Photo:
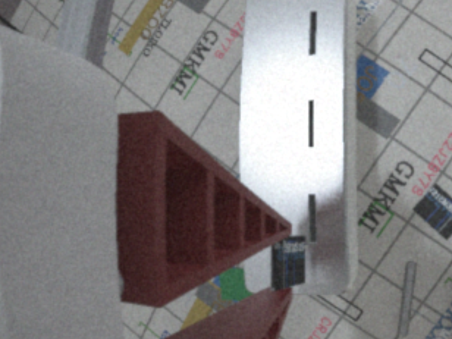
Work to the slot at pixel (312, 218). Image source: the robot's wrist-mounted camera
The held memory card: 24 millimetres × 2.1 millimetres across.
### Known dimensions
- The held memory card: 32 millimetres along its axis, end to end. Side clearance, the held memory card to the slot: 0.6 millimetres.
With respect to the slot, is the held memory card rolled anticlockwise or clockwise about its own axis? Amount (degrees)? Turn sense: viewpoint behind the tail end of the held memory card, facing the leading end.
2° clockwise
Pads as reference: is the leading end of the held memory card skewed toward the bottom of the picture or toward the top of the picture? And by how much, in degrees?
5° down
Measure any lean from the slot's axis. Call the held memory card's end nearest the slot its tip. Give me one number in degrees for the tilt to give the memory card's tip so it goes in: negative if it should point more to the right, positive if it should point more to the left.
+13°
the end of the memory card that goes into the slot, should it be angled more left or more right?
left
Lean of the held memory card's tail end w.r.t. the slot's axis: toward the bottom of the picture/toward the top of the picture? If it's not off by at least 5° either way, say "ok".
up
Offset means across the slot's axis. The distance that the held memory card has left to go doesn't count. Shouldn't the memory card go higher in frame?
Yes
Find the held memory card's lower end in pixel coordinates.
(303, 259)
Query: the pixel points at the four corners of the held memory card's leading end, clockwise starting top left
(302, 235), (306, 235), (305, 283), (301, 282)
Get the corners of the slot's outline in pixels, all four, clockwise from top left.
(308, 194), (314, 194), (316, 242), (310, 242)
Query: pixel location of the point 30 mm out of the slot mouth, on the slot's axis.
(299, 225)
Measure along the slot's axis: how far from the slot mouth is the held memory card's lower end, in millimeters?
Hard to tell from nearly end-on: about 0 to 18 mm. A look from the side would settle it.
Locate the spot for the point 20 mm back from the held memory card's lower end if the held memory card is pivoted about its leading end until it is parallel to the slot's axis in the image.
(294, 267)
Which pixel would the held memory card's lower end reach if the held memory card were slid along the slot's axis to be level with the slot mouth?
(308, 254)
